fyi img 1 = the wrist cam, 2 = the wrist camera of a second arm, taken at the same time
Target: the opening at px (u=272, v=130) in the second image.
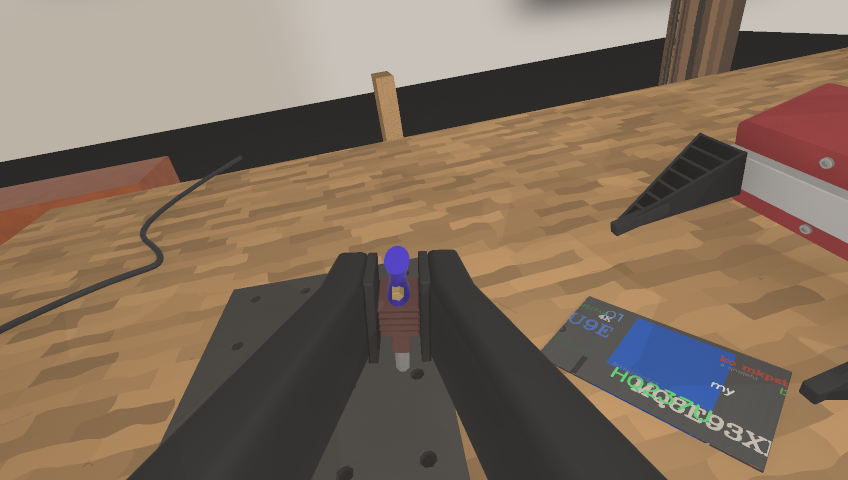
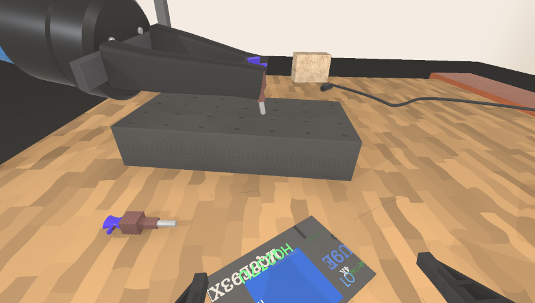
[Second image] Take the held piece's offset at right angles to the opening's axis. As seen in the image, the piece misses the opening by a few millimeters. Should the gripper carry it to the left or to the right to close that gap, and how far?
To the right, 8.5 mm
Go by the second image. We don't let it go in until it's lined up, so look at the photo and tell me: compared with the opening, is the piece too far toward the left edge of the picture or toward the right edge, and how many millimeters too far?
Toward the left edge, 8.5 mm
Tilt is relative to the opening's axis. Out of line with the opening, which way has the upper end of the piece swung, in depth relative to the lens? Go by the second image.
Toward the lens
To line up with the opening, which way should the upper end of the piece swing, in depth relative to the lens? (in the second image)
Away from the lens
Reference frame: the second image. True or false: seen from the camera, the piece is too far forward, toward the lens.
False
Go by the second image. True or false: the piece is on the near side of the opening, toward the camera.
False
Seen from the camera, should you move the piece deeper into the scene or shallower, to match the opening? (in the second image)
Shallower
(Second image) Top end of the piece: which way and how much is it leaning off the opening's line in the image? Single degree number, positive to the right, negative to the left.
-10.1°
